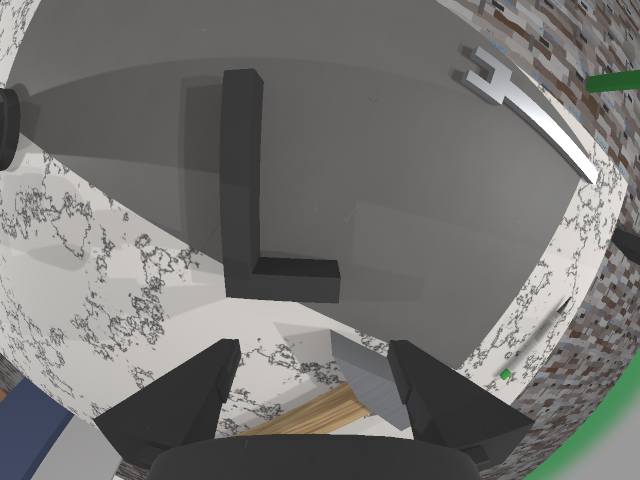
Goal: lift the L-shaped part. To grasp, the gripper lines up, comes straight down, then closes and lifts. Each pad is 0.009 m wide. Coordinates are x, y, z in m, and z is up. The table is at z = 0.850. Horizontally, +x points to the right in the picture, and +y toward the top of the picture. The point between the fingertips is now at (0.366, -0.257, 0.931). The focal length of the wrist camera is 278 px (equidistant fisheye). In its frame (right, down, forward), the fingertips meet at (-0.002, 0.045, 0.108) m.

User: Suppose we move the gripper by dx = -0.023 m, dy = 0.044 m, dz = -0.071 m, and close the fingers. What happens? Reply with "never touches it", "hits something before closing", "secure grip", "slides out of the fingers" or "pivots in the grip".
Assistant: secure grip

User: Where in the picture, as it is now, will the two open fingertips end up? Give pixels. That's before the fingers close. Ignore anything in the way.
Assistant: (225, 211) and (327, 211)

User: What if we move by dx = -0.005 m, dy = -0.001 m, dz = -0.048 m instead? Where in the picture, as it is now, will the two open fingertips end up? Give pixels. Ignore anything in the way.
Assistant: (251, 296) and (360, 297)

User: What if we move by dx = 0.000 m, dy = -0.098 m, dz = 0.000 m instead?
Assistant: (267, 458) and (365, 458)

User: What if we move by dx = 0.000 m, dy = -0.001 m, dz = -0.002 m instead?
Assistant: (242, 346) and (386, 347)

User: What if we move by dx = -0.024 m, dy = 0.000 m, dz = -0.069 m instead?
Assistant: (230, 278) and (326, 280)

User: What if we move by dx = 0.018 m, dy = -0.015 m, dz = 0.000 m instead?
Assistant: (285, 374) and (421, 369)

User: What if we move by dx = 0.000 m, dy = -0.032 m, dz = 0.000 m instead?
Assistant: (249, 395) and (378, 396)

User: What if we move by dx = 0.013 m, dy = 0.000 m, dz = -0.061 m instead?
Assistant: (285, 284) and (385, 284)
